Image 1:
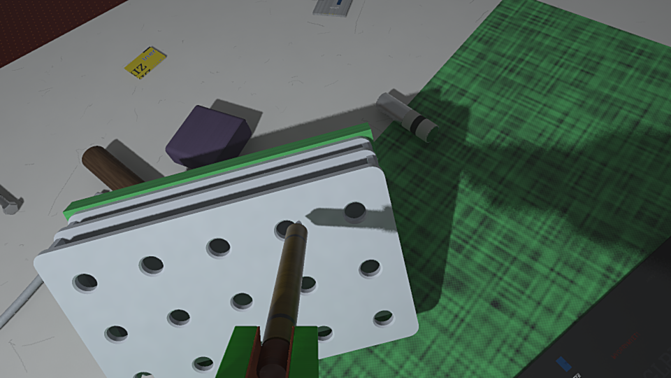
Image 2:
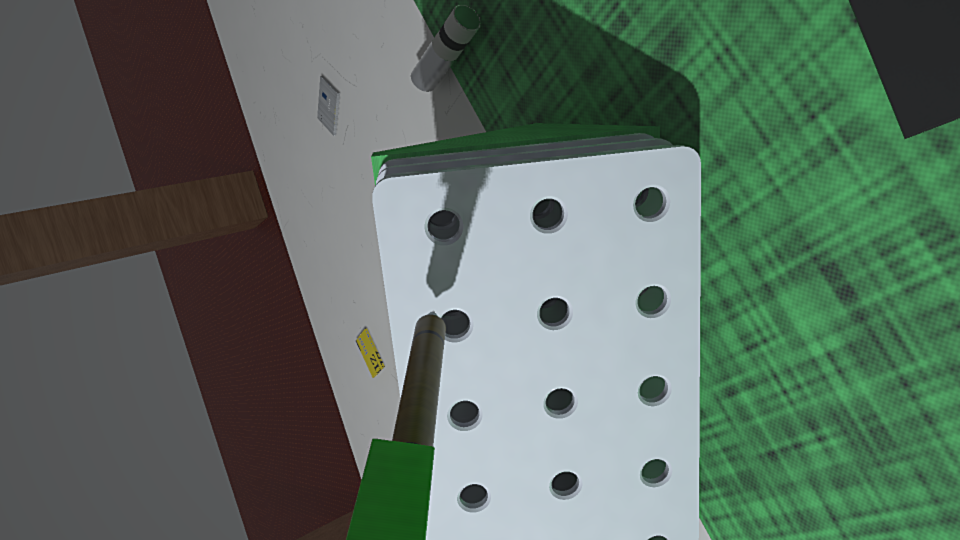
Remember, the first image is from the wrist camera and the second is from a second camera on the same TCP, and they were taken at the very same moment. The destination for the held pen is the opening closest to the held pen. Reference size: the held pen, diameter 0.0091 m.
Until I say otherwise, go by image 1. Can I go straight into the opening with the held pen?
No. Swing the held pen's tail end 5 degrees right and 5 degrees to the far side, pivoting on its leading end. Shift the held pen 5.6 mm left and 8.3 mm to the far side. Then push it straight in.
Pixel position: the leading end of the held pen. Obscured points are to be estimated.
x=299, y=221
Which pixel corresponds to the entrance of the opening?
x=286, y=230
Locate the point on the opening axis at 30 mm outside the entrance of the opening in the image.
x=286, y=268
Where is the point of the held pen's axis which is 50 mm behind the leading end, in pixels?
x=288, y=280
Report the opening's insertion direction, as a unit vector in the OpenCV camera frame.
[-0.08, -0.43, 0.90]
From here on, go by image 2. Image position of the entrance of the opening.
x=454, y=325
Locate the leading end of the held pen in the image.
x=433, y=311
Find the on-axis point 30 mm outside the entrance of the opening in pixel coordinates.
x=461, y=364
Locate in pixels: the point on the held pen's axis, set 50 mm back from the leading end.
x=420, y=396
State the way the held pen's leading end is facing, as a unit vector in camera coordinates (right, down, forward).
[0.00, -0.36, 0.93]
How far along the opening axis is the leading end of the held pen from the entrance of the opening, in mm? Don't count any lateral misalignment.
5.5 mm
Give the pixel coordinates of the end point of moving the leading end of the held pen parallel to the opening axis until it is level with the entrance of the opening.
x=432, y=305
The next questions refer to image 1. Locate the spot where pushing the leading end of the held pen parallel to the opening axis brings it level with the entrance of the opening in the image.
x=299, y=215
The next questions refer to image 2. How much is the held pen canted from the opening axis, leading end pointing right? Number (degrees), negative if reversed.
6
